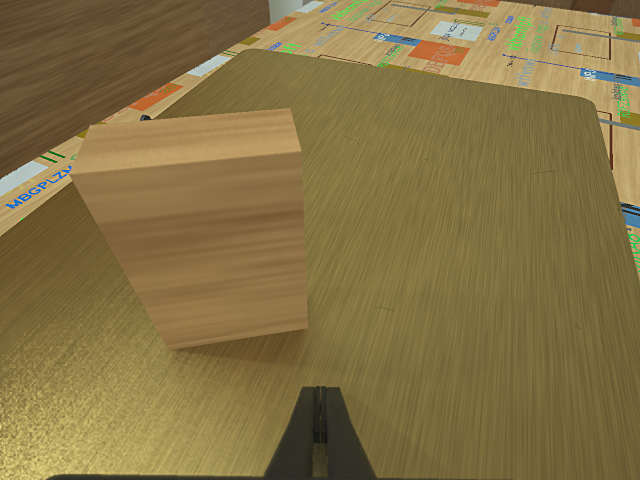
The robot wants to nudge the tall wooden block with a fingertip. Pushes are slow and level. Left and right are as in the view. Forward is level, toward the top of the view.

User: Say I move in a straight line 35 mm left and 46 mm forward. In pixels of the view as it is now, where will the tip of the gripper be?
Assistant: [247, 295]

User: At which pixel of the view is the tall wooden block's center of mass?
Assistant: [220, 246]

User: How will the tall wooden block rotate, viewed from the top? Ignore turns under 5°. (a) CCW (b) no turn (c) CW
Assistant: a

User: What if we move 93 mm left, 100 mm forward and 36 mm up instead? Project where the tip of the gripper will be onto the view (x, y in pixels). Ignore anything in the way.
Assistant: [136, 163]
